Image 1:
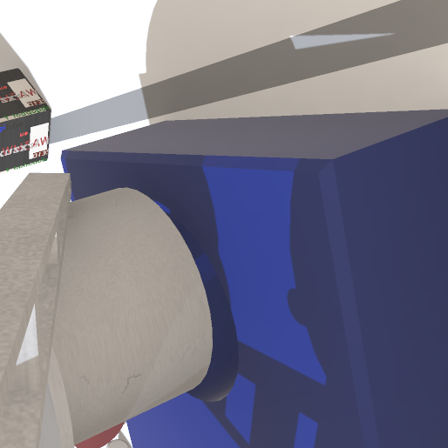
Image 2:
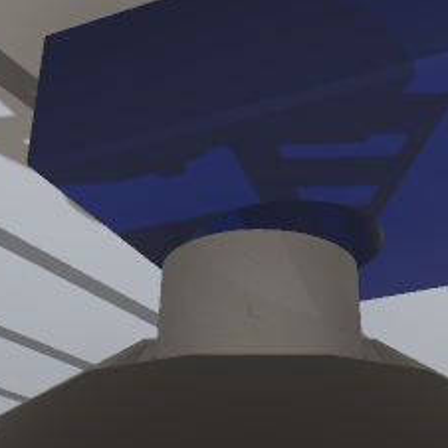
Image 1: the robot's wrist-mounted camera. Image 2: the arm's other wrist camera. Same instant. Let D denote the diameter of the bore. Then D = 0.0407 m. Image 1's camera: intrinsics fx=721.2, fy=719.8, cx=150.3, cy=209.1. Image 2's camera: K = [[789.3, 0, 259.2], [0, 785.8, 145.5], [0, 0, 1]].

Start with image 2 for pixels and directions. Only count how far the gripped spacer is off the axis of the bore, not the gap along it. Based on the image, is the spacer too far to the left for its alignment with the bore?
Yes
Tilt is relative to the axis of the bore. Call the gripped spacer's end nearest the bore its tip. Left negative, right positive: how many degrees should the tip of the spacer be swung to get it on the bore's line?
-2°
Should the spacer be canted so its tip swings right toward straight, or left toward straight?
Left
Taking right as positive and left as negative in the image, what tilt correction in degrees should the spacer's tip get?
-2°
